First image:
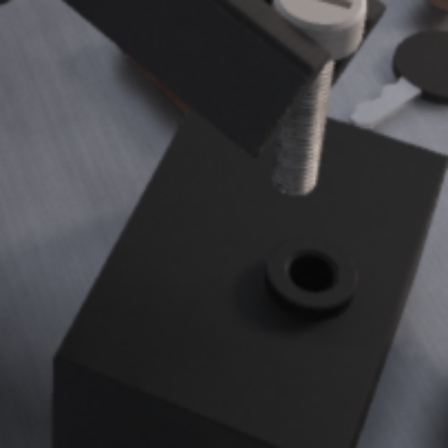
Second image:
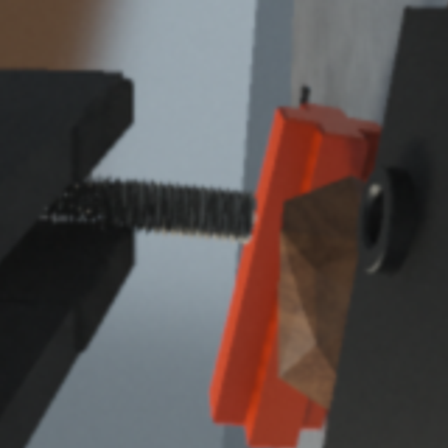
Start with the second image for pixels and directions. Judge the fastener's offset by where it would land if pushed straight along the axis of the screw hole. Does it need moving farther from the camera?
Yes.

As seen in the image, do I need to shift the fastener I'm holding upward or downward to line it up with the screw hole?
upward

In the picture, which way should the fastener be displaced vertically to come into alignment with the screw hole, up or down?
Up

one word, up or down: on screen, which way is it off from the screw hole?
down
